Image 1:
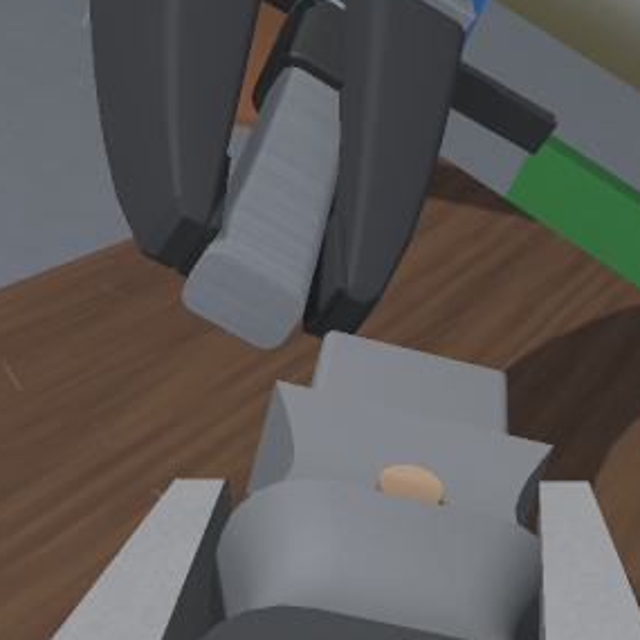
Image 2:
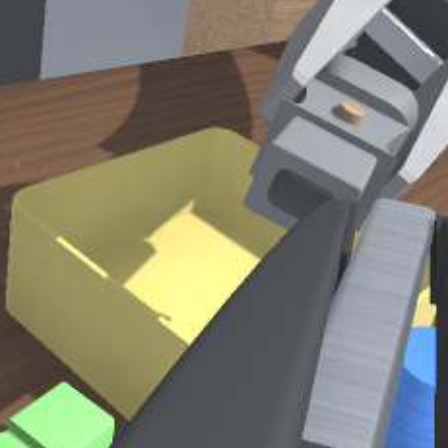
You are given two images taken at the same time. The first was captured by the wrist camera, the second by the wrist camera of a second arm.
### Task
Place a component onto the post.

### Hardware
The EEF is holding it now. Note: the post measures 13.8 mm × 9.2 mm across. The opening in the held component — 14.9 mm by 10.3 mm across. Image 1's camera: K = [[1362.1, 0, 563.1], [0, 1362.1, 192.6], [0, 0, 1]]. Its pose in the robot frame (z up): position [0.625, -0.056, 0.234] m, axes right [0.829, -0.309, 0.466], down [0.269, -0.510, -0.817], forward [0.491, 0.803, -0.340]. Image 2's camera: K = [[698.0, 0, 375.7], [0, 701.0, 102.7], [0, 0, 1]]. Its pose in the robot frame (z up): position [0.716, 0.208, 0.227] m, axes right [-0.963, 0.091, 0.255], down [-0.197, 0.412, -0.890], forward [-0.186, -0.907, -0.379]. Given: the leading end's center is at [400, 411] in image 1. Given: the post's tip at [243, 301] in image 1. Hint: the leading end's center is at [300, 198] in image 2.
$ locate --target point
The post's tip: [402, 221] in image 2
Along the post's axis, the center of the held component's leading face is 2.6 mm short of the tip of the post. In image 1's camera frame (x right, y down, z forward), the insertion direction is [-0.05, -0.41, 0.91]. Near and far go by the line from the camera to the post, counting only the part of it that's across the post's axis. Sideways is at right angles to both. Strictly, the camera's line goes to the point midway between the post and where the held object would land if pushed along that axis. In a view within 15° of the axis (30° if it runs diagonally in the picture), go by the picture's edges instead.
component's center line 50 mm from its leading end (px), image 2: [351, 119]
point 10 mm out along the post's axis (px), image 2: [409, 200]
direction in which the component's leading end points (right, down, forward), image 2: [-0.19, 0.33, -0.92]
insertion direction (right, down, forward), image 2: [-0.19, 0.33, -0.92]
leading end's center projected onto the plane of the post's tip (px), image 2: [297, 203]
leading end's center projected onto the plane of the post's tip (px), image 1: [401, 400]

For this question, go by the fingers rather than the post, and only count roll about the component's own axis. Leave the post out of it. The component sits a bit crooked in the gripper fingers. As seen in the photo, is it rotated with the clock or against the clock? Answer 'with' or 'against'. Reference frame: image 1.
with

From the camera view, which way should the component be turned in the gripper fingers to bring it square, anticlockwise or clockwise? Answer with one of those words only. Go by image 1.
anticlockwise

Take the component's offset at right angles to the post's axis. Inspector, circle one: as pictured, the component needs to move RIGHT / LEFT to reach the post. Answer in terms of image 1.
Left

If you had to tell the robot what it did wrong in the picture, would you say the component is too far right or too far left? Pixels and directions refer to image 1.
I'd say it's too far right.

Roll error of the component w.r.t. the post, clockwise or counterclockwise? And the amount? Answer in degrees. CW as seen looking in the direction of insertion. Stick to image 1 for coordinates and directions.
counterclockwise, 18°

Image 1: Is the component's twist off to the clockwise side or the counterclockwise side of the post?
counterclockwise

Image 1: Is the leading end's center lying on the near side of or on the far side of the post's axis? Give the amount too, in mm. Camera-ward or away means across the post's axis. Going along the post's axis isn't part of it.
far side, 9.7 mm

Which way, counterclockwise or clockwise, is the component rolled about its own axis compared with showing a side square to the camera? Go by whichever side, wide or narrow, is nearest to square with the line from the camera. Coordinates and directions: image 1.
clockwise
